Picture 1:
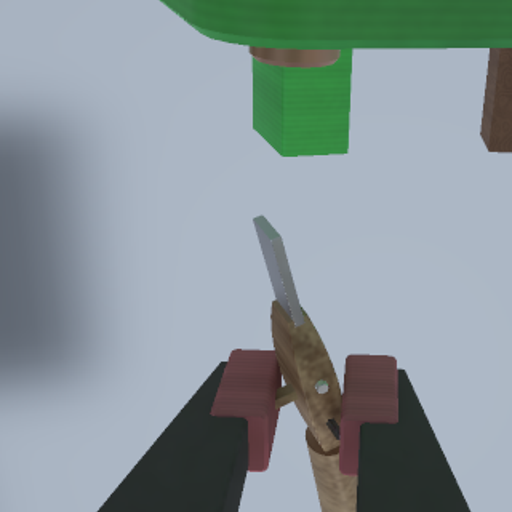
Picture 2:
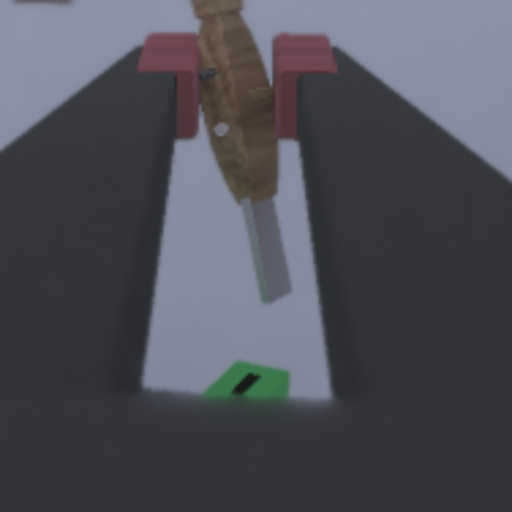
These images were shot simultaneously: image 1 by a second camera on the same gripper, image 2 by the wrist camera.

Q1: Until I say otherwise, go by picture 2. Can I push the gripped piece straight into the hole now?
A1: No. Tilt the gripped piece's tail end 13° to the right and 13° toward the viewer, pivoting on its tip. Turn it 4° anticlockwise, as seen from its tail end. Move the gripped piece 3.6 mm to the left and 1.4 mm toward the viewer. Then push it straight in.
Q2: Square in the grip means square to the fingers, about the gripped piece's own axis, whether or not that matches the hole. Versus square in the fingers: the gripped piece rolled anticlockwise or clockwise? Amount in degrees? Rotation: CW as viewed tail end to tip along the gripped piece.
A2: Clockwise, 28°
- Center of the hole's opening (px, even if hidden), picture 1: [298, 139]
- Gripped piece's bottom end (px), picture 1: [266, 227]
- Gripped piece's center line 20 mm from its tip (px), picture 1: [303, 359]
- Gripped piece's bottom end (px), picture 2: [277, 298]
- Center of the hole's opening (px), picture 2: [245, 384]
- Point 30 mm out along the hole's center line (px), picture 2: [249, 140]
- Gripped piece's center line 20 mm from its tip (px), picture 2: [243, 131]
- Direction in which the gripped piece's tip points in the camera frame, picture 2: [0.19, 0.98, -0.06]
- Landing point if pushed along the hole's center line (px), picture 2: [275, 380]
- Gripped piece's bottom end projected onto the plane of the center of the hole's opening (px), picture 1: [266, 134]
